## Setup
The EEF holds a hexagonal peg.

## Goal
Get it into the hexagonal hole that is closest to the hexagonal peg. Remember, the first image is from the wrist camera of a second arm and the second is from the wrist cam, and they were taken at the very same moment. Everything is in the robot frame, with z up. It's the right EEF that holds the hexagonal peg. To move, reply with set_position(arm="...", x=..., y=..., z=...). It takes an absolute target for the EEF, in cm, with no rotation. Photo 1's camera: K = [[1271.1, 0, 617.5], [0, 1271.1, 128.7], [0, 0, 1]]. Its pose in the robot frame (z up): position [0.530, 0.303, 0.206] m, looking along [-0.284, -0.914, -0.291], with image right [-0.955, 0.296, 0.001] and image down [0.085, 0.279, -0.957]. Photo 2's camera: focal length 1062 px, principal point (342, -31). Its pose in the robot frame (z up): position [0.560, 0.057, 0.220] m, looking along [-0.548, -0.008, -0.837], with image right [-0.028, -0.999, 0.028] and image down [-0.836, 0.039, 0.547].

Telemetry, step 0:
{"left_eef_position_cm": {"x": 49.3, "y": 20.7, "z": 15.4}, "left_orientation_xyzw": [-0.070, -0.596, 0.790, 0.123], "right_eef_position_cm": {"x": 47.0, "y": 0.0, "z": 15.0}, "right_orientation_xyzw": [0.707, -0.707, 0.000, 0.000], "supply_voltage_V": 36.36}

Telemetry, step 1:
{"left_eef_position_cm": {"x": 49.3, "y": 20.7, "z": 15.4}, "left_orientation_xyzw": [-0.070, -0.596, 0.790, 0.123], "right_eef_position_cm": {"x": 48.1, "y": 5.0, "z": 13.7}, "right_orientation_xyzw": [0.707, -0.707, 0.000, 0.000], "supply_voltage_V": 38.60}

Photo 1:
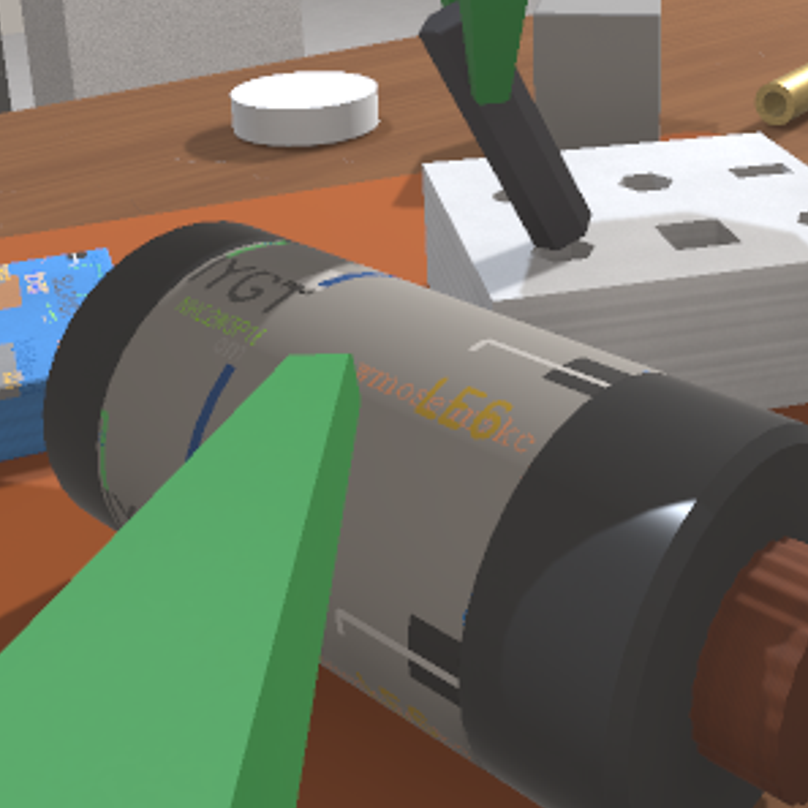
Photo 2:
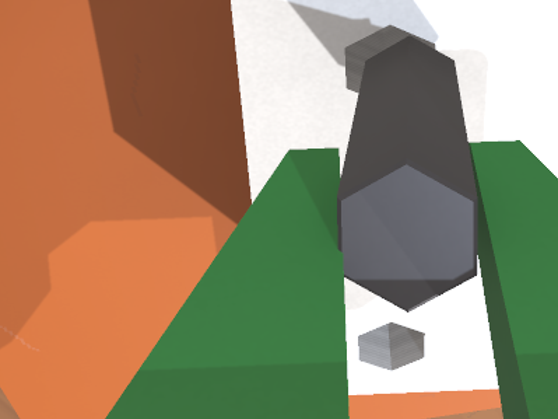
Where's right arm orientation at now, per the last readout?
[0.707, -0.707, 0.000, 0.000]

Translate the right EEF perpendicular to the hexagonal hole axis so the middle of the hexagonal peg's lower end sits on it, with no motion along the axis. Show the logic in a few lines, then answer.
Now at {"x": 48.1, "y": 5.0, "z": 13.7}
Move by {"x": 0.1, "y": 0.3, "z": 0.0}
x: 48.1 + 0.1 = 48.2
y: 5.0 + 0.3 = 5.3
z: 13.7 + 0.0 = 13.7
=> set_position(arm="right", x=48.2, y=5.3, z=13.7)

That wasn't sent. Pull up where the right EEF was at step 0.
{"x": 47.0, "y": 0.0, "z": 15.0}

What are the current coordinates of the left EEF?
{"x": 49.3, "y": 20.7, "z": 15.4}
